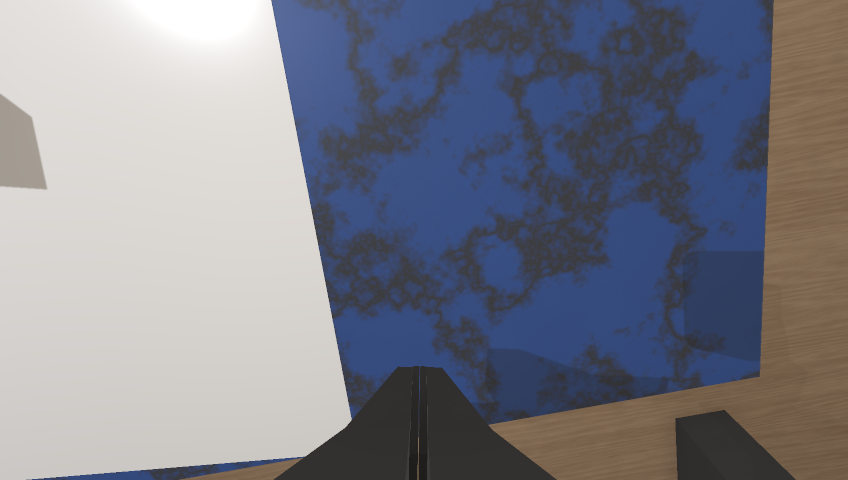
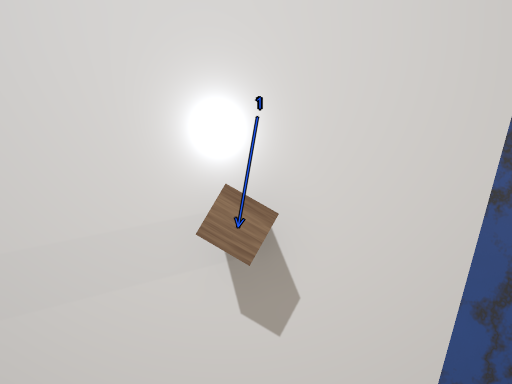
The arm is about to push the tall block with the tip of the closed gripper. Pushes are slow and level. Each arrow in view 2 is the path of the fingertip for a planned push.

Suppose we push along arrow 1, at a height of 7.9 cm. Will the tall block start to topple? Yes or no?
Yes
